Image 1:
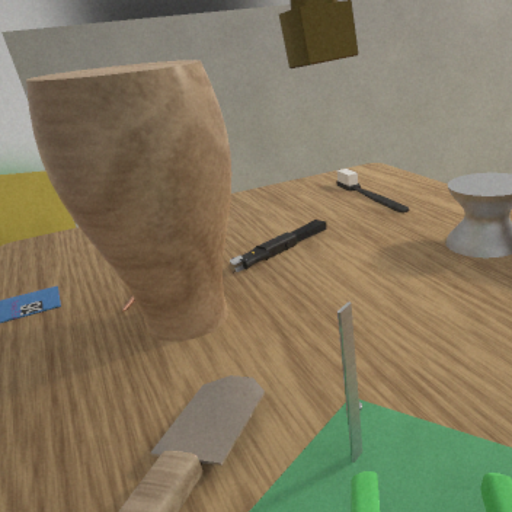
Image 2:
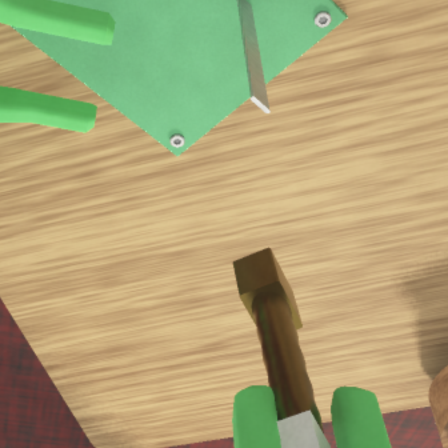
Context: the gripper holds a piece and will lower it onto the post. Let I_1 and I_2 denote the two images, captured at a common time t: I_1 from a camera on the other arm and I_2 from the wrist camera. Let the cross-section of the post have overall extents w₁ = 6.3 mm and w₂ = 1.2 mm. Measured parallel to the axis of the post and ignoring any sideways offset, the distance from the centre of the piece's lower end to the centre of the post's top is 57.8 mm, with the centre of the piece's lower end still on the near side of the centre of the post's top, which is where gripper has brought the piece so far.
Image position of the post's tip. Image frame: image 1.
(344, 307)

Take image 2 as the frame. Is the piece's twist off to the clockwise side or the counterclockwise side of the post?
clockwise

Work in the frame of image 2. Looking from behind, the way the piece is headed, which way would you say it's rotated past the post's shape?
Clockwise.

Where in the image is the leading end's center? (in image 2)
(263, 276)

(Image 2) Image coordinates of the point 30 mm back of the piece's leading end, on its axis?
(296, 408)

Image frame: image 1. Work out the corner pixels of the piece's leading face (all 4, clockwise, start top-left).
(288, 69), (337, 59), (360, 55), (308, 65)

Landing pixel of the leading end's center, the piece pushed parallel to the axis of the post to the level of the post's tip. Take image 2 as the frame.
(241, 102)

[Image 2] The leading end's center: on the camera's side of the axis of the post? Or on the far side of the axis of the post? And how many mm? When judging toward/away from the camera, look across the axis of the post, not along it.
camera's side, 1.5 mm

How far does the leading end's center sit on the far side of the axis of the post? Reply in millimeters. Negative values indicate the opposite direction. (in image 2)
-1.5

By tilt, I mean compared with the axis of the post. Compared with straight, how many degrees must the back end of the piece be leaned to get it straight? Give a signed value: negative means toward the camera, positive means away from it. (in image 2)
+4°

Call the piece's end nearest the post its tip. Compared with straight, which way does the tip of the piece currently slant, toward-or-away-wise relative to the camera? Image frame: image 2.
Away from the camera

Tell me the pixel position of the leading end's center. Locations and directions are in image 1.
(324, 62)

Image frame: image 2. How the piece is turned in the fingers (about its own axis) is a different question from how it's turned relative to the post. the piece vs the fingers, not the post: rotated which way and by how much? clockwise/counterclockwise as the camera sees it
counterclockwise, 26°

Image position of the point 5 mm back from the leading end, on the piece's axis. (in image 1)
(319, 32)

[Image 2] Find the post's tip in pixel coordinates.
(260, 105)

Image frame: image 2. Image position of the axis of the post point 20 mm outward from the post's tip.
(268, 155)

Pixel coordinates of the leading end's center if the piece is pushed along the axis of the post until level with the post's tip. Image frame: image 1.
(345, 315)

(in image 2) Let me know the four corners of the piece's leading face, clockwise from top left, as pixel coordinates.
(231, 260), (269, 245), (293, 291), (256, 305)
